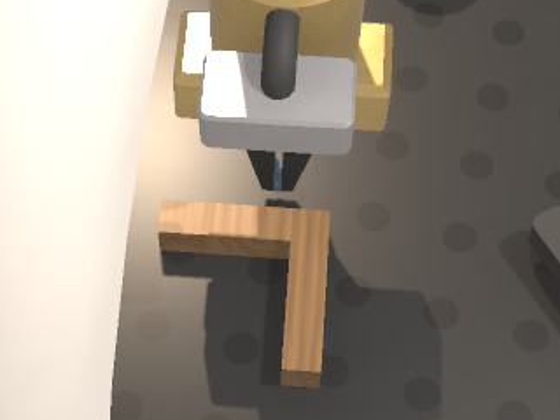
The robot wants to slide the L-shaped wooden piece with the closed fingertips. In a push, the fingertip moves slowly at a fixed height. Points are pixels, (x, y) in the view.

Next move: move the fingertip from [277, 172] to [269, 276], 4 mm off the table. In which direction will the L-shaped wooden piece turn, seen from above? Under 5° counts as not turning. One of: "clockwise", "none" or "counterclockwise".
none
